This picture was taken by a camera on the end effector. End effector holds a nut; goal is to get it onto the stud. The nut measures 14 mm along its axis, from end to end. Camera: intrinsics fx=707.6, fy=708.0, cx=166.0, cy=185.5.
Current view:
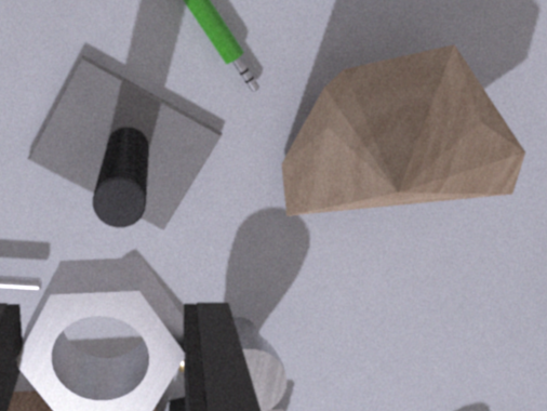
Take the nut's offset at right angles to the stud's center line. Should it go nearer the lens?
No
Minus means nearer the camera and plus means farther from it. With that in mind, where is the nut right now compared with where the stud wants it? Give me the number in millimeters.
-3.2 mm
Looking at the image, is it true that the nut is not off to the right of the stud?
No
